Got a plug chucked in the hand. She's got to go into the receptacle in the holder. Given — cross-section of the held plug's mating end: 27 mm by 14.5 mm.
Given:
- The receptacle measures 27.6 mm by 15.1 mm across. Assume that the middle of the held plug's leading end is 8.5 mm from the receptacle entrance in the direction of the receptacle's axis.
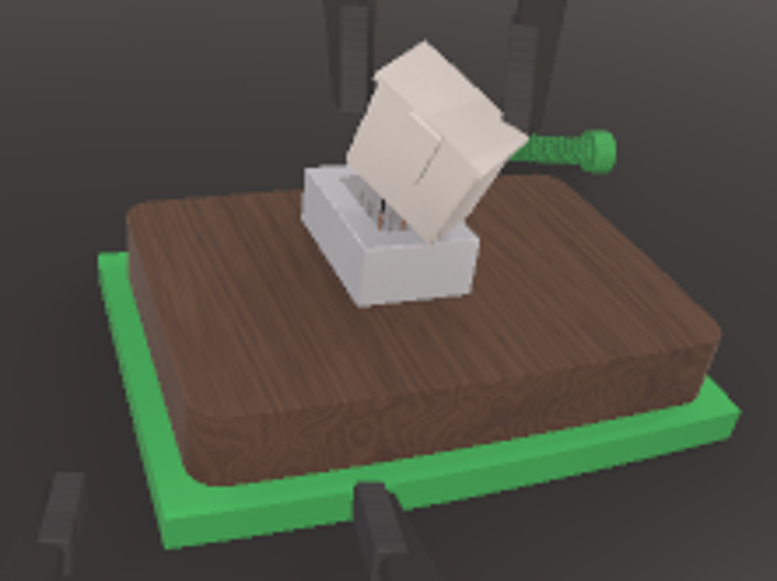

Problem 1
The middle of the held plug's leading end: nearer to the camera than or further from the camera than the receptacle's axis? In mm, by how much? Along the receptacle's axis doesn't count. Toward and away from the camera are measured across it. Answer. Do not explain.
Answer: 8.4 mm nearer

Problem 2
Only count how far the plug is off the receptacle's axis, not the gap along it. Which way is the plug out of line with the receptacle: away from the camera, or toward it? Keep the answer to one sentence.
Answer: It is out of line toward the camera.

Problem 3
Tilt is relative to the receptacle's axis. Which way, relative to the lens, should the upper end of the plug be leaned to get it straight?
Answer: Away from the lens

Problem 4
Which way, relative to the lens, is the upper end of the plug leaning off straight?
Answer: Toward the lens

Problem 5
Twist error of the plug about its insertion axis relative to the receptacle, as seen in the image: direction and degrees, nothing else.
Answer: counterclockwise 30°

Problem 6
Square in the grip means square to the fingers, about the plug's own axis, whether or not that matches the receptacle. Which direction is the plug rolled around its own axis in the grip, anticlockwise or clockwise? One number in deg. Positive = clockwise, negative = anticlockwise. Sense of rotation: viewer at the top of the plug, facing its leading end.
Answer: 31

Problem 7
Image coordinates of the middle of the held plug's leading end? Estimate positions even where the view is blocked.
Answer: (408,185)

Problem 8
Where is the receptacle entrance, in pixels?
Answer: (389,200)

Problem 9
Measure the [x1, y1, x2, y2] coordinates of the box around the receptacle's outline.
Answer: [338, 172, 443, 232]

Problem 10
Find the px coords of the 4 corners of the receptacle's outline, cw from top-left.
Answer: (338,176), (395,172), (443,227), (381,232)

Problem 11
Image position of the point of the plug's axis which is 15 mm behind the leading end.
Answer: (429,147)

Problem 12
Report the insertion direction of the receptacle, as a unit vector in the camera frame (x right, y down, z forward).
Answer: [0.00, 0.83, 0.55]

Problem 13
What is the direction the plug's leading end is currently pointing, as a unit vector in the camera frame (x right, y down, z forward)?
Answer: [-0.07, 0.42, 0.91]

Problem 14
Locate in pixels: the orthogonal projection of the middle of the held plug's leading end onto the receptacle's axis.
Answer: (393,167)

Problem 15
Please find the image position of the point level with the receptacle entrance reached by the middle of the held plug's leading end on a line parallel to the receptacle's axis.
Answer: (403,220)

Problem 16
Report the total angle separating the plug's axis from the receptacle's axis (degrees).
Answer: 32
